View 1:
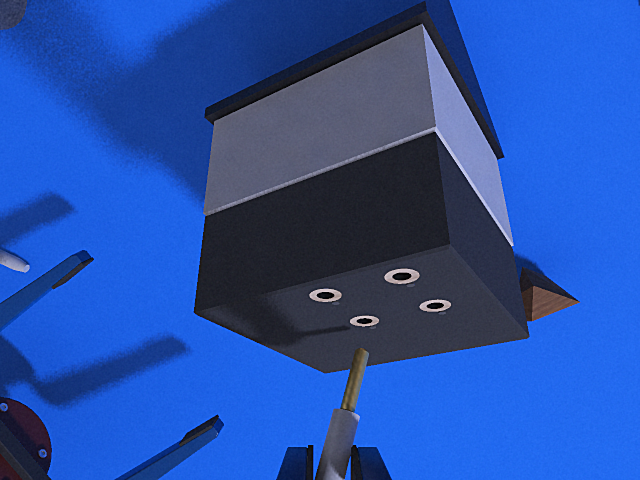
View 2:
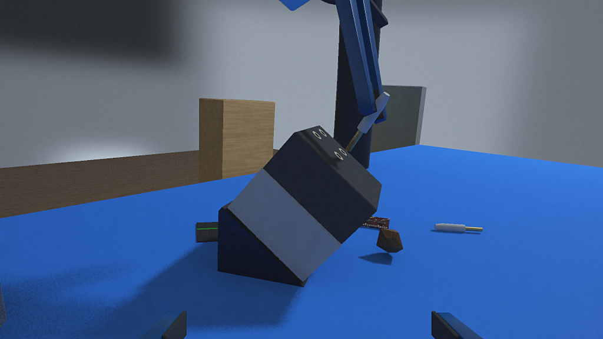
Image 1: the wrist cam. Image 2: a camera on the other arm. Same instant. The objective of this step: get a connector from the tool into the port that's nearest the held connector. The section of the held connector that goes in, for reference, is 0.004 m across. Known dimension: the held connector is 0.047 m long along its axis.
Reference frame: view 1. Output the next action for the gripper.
Tilt the connector's back end 16 degrees to the right, pivoting on its leading end. Shift the connector 0.8 mm to the right and 2.7 mm nearer to the camera. Then push it straight in.
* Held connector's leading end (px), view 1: [362, 350]
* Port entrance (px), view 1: [364, 320]
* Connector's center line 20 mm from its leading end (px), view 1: [344, 420]
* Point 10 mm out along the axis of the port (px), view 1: [365, 355]
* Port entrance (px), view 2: [338, 155]
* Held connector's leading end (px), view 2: [347, 150]
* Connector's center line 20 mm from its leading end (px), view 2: [363, 127]
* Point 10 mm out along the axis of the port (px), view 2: [348, 145]
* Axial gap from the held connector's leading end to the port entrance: 7.6 mm
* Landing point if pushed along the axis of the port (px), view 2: [340, 158]
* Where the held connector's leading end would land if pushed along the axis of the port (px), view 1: [361, 324]
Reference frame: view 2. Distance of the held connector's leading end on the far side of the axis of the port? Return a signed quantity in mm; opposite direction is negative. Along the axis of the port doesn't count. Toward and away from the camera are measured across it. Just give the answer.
-2.0
